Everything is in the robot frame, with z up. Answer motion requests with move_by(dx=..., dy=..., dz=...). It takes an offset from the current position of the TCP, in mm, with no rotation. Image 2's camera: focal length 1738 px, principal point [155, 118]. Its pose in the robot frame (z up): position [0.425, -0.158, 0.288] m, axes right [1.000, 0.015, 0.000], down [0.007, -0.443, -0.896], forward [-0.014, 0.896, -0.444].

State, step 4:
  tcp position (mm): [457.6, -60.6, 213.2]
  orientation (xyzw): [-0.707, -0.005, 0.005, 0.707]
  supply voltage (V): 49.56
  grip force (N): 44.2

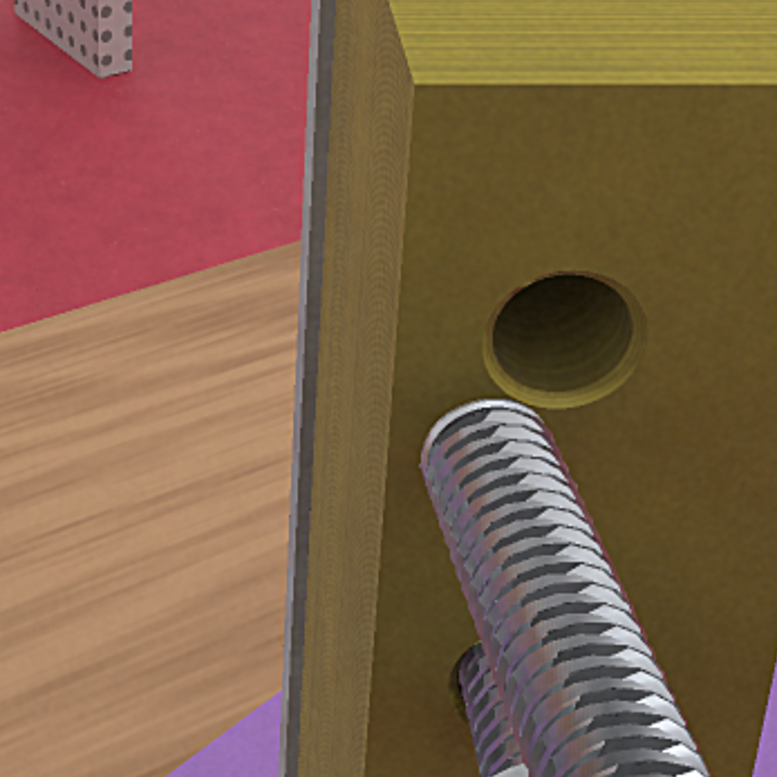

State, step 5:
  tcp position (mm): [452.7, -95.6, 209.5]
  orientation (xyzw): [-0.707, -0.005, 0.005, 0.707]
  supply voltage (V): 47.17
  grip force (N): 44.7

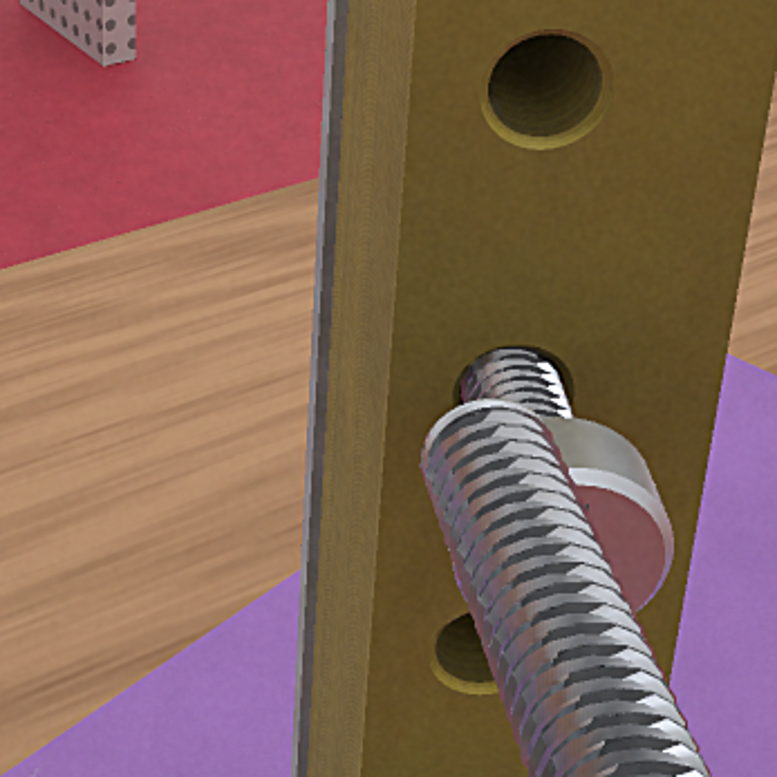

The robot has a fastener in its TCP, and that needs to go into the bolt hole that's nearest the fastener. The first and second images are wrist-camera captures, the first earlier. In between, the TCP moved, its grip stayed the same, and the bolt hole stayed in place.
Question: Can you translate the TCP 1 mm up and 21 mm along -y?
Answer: move_by(dx=0.0, dy=-21.0, dz=1.0)
